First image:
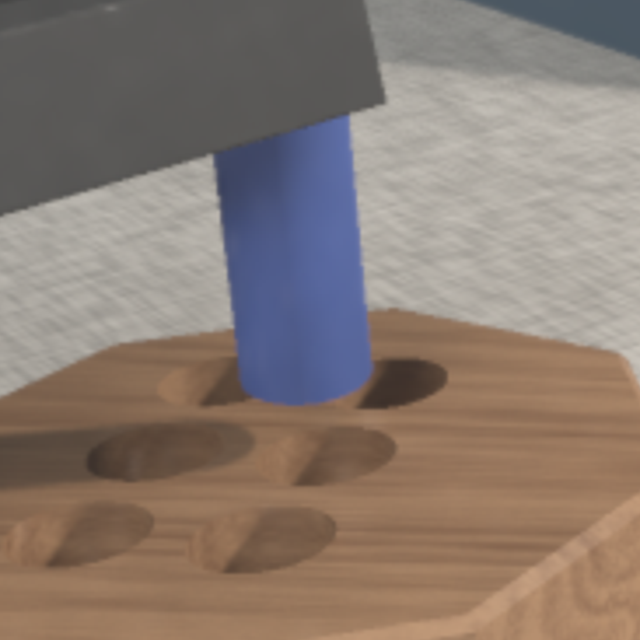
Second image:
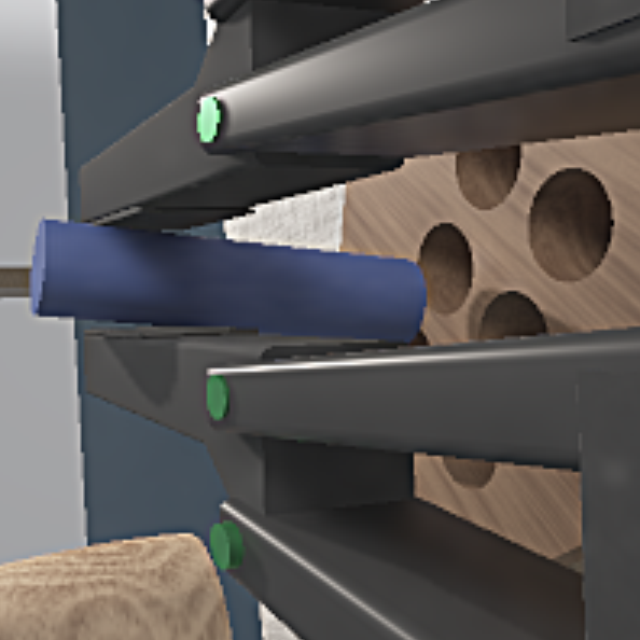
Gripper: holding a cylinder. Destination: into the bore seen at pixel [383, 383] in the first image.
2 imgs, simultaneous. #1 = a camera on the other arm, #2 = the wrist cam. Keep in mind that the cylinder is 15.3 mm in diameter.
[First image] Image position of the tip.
[306, 373]
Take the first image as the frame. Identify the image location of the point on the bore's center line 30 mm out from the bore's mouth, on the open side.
[354, 157]
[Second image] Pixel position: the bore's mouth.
[407, 362]
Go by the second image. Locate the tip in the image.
[400, 302]
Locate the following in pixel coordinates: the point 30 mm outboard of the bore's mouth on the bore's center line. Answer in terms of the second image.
[259, 369]
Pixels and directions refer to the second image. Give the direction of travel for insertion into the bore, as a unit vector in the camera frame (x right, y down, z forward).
[0.97, -0.02, 0.23]
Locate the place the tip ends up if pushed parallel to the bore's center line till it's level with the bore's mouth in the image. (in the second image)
[443, 301]
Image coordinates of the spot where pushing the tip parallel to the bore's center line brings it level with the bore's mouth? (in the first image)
[315, 437]
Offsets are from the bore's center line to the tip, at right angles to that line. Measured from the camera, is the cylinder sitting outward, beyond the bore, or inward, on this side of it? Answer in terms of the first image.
Inward
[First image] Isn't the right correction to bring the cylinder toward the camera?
No
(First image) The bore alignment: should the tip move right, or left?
Right
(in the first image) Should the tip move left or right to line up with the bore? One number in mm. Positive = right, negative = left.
9.0
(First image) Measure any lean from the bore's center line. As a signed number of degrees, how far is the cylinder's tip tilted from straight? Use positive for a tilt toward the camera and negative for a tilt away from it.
-6.2°
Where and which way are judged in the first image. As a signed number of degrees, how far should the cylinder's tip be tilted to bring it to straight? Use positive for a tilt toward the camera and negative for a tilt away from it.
+6.2°
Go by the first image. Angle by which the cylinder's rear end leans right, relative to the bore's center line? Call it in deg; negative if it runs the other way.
1.8
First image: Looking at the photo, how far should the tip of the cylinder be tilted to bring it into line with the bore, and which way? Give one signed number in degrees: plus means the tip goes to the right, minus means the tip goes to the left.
1.8°
